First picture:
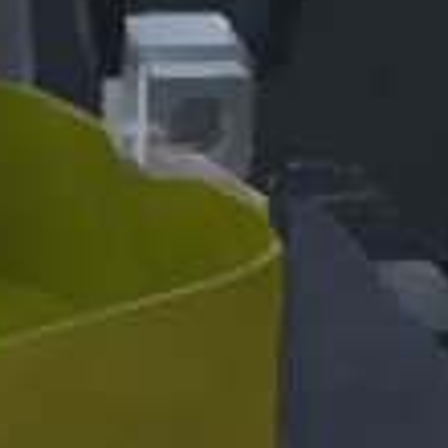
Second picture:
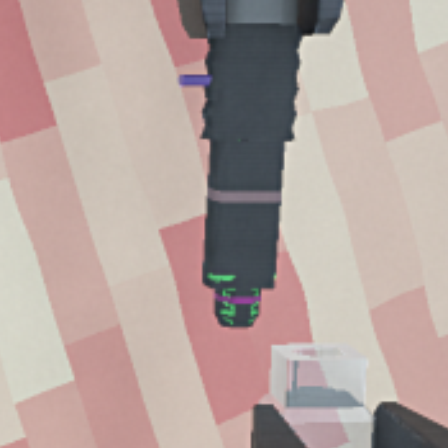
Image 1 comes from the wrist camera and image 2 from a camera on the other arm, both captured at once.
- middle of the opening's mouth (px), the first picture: (199, 127)
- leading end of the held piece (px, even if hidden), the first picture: (305, 183)
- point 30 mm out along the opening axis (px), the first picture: (253, 213)
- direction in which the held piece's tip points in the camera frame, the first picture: [0.07, -0.25, 0.97]
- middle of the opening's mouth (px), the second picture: (318, 351)
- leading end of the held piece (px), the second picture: (235, 325)
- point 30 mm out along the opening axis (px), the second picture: (328, 116)
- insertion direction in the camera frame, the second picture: [0.01, 0.97, 0.24]
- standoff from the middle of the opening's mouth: 0.3 cm
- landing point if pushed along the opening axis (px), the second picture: (234, 345)
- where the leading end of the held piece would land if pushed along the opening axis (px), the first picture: (300, 176)

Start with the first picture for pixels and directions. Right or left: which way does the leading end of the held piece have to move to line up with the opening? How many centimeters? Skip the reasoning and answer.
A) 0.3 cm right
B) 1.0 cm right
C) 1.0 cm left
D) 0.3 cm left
C

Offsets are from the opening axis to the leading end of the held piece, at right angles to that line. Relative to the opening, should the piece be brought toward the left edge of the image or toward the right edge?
It should be brought toward the left edge.

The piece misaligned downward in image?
Yes

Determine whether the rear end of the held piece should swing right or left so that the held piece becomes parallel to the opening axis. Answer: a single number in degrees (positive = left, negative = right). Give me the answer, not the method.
-2
